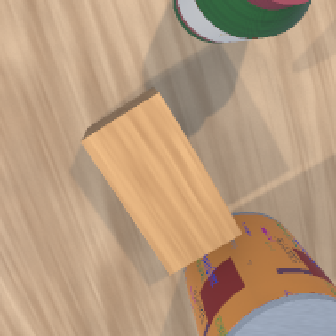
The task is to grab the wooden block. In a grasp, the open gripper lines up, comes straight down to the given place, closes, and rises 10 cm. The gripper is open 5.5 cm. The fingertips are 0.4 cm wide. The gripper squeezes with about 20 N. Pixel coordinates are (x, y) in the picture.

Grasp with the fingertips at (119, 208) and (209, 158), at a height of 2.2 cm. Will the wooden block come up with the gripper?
Yes
